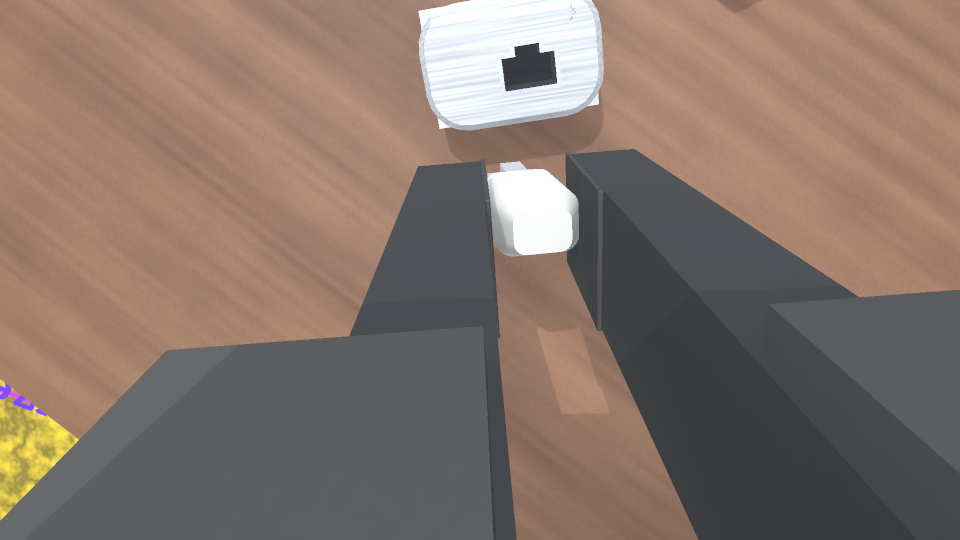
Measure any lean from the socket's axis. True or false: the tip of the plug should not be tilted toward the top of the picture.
False

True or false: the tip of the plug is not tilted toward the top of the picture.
True

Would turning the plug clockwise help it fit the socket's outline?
No.

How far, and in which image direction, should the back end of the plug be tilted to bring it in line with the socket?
7° to the left

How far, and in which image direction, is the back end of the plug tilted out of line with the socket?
7° to the right

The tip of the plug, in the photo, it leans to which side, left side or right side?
left

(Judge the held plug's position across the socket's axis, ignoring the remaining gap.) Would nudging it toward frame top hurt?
No

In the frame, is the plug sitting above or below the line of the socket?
Below

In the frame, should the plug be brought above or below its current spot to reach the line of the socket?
Above

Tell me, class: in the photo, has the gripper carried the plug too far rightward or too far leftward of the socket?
It has carried it too far leftward.
